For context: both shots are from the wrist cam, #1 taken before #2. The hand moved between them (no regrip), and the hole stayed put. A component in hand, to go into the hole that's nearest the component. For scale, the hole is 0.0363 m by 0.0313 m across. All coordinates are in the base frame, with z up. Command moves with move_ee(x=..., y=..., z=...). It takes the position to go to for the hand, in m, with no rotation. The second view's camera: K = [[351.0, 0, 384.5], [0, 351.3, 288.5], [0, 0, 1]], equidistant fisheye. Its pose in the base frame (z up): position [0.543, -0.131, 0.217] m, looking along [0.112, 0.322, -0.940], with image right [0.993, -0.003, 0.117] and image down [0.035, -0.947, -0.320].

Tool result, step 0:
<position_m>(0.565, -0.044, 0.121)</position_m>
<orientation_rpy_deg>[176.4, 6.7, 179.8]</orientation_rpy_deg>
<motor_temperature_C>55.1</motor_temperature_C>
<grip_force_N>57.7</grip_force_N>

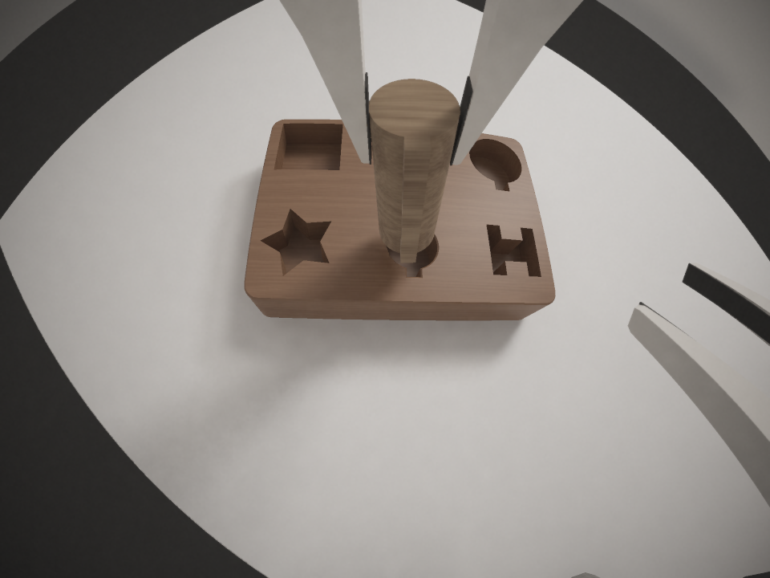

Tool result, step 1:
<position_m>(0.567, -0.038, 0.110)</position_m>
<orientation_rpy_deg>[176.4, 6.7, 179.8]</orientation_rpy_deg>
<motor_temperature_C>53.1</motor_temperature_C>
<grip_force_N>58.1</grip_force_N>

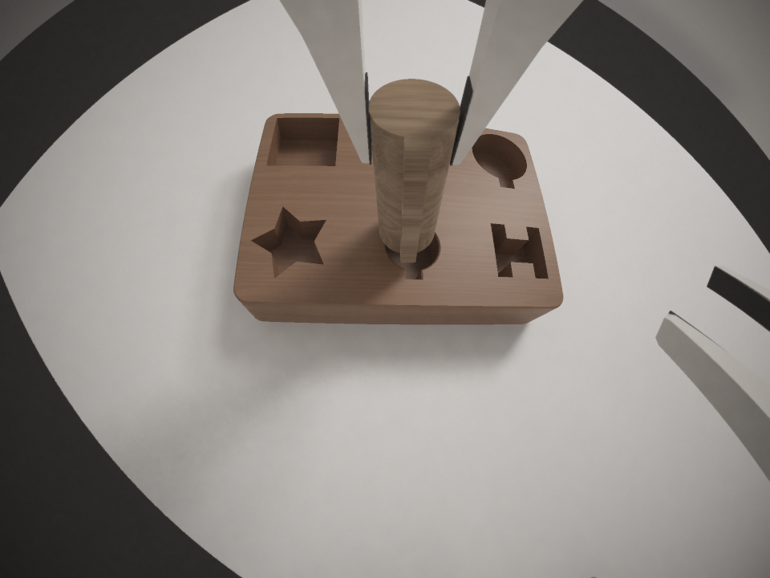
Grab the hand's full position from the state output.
(0.567, -0.038, 0.110)
